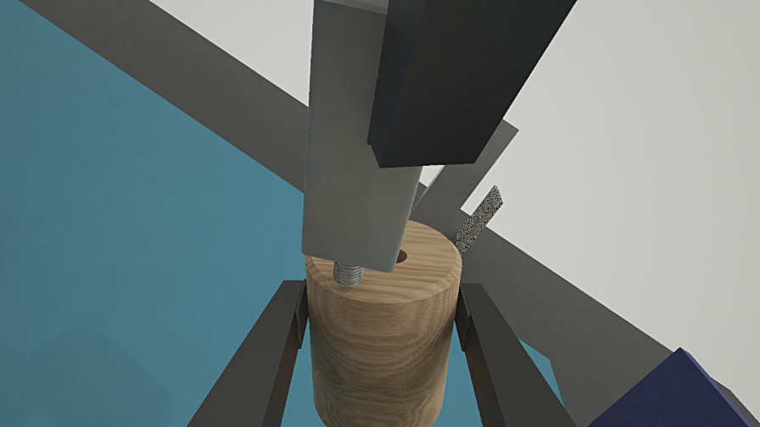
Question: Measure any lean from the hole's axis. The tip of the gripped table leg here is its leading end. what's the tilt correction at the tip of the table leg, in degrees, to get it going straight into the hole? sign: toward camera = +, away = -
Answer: +21°
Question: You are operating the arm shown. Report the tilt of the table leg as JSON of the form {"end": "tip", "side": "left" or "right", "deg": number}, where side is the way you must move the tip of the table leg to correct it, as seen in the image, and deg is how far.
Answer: {"end": "tip", "side": "right", "deg": 7}
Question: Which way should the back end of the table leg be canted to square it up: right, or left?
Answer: It should be canted left.
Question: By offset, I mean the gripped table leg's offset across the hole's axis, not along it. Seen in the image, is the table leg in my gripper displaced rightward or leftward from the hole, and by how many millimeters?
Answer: Leftward, 12.5 mm
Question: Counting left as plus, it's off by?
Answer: 12.5 mm
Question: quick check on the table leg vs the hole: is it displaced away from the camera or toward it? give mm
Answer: toward the camera, 13.5 mm
